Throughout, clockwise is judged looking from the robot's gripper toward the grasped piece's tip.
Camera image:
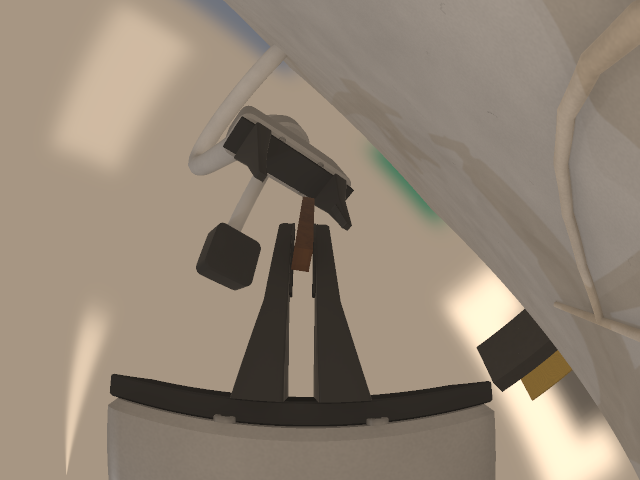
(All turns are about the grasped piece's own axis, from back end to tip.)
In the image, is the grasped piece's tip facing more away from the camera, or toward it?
Away
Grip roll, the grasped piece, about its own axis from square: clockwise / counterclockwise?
Clockwise
